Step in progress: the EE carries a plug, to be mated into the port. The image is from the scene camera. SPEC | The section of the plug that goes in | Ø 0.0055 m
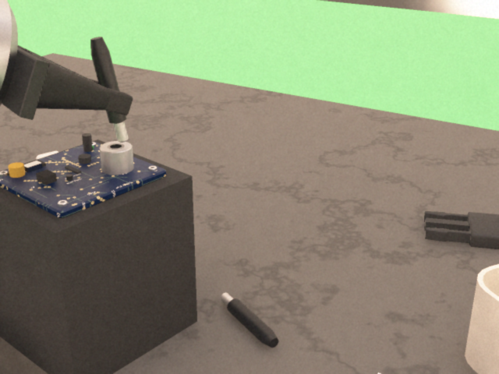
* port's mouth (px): (115, 146)
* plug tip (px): (123, 141)
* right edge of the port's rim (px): (121, 146)
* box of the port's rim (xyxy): [109, 144, 121, 148]
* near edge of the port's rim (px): (116, 148)
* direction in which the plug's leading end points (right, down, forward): [0.17, 0.90, 0.39]
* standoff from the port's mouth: 3 mm
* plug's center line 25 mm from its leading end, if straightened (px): (119, 92)
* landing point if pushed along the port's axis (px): (123, 146)
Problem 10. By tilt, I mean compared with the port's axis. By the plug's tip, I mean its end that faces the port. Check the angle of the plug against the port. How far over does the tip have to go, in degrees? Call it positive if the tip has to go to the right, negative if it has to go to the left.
-9.6°
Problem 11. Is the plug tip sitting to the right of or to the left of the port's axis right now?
right
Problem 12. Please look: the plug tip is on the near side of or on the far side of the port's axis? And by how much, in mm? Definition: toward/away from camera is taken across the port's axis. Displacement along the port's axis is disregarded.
near side, 1 mm
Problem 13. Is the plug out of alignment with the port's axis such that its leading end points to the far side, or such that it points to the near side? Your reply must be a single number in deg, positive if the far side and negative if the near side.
-3.2
